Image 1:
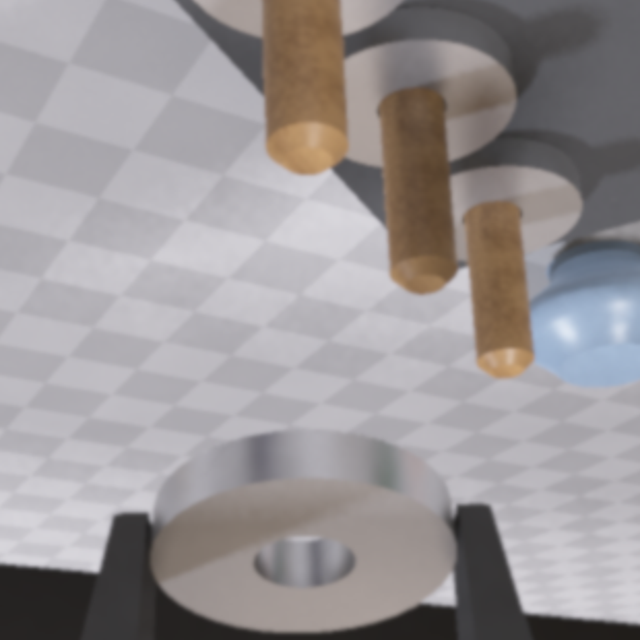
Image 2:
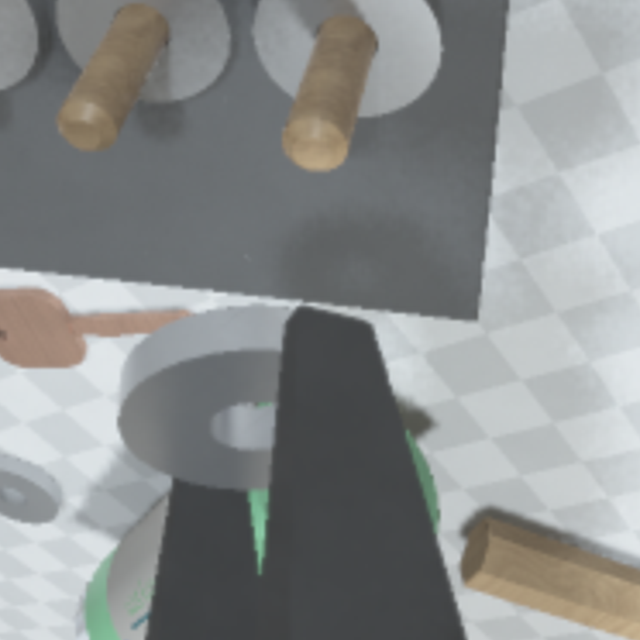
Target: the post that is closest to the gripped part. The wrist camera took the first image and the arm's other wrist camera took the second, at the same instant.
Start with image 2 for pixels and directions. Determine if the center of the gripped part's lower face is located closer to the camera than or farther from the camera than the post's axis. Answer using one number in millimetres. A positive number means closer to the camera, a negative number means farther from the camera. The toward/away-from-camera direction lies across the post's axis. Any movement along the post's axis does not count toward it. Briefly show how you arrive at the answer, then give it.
Image 2: leading end at (254,383), post at (311,153)
Image 1: leading end at (303,515), post at (307,161)
Let g be the gap along the axis, d the offset away from image 2's camera, and s the offset to the right in image 2
s ≈ 1.3 mm
In image 2 it looks 25.9 mm out along the axis: 0.65 g + 0.76 d - 0.01 s = 25.9
In image 1 it looks 34.1 mm out along the axis: 0.83 g - 0.11 d - 0.54 s = 34.1
Solving: g = 41.7 mm, d = -1.6 mm
Final answer: +1.6
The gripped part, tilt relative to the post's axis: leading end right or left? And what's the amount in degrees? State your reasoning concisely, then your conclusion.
Leading end at (254,383)
10 mm back along its center line: (256,463)
If it were straight, that would be at (233,457)
The difference has a component of 24.0 px right
At about 9.53 px/mm, that's 24.0 / 9.53 = 2.5 mm
Its back end leans asin(2.5 / 10) = 14° that way, so its leading end points left
Final answer: 14° left
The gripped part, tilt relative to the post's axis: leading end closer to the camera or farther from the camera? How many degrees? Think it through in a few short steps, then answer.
If it were straight, the gripped part would be seen about 53° from end-on
It's seen about 57° from end-on
Its back end leans 57 - 53 = 4° farther from the camera, so its leading end points closer to the camera
Final answer: 4° closer
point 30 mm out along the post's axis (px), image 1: (317,411)
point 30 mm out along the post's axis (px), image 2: (263,313)
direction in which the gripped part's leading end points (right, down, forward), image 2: [-0.05, -0.83, 0.55]
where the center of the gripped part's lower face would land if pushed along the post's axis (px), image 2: (323,147)
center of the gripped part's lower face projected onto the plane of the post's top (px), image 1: (291,157)
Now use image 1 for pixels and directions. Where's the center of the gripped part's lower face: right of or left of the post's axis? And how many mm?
1.8 mm left
